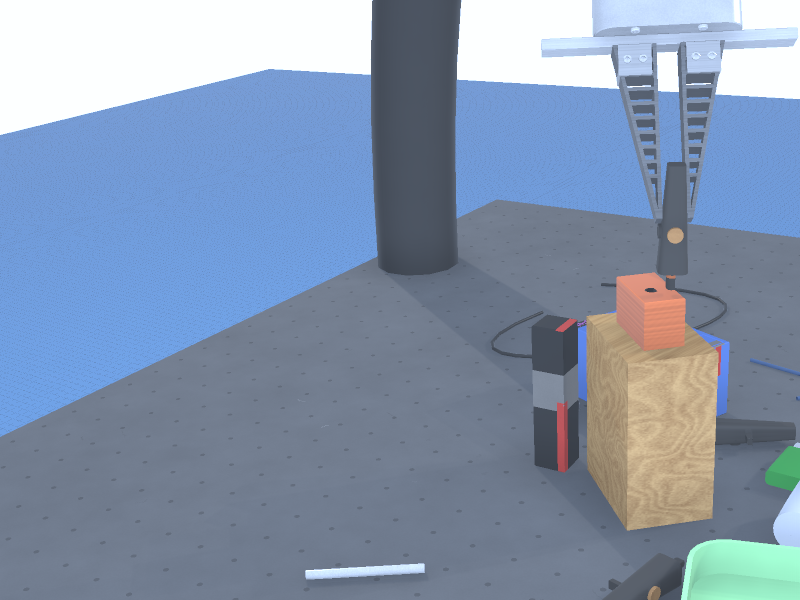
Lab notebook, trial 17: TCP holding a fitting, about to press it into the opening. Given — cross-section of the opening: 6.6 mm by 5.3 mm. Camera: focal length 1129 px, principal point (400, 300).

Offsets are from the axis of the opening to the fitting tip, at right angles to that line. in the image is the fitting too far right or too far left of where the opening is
too far right
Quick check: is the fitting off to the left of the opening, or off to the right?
It's off to the right.
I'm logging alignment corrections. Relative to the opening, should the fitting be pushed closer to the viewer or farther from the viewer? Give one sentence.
It should be pushed farther from the viewer.
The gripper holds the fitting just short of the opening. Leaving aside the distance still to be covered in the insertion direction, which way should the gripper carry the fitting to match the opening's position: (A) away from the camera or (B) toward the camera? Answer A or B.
A
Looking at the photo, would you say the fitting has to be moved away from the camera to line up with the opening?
Yes
